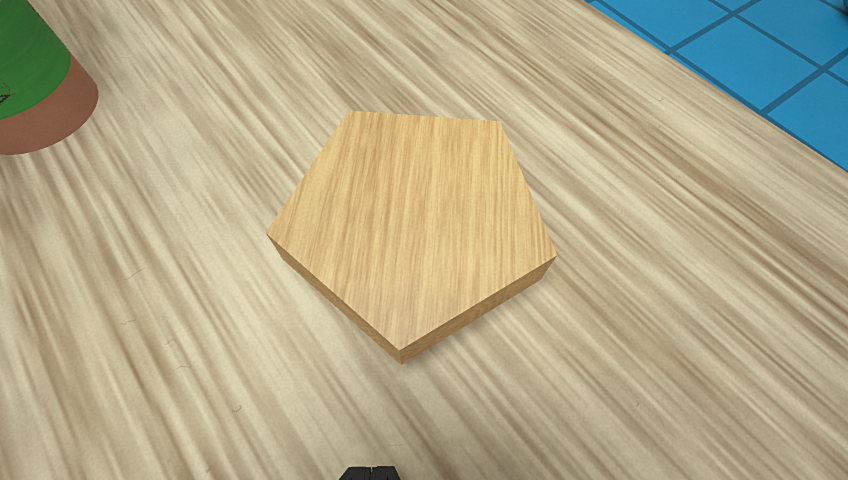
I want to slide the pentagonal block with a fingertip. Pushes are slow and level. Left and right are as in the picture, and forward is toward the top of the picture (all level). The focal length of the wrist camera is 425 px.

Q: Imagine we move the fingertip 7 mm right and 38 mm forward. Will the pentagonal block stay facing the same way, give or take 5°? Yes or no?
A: Yes
